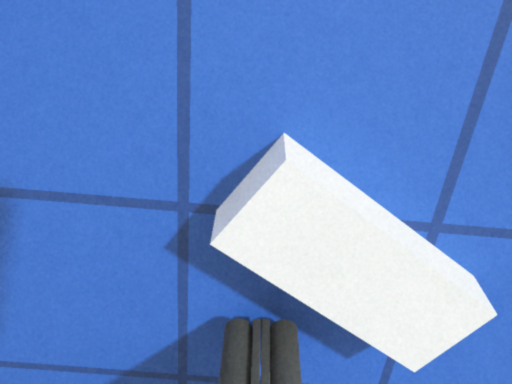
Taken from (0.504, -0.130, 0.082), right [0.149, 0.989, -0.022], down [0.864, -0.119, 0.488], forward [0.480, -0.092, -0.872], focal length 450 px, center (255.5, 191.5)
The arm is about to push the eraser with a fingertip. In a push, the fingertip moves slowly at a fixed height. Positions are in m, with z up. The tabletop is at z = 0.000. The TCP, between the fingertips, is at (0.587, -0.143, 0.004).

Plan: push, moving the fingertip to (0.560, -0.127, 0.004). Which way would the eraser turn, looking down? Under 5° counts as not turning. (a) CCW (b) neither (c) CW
c
